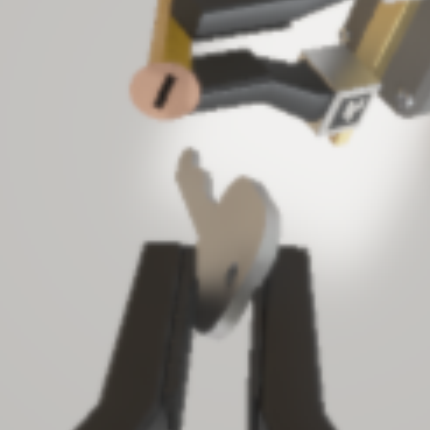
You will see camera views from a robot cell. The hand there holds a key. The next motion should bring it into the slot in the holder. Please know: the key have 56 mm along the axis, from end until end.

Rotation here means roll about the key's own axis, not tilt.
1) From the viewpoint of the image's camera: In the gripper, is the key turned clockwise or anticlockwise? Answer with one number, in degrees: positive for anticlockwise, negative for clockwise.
-28
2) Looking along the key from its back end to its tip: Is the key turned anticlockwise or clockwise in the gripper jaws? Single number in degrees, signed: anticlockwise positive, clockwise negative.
-28
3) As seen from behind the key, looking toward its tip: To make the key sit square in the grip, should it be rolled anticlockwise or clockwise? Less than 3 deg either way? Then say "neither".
anticlockwise
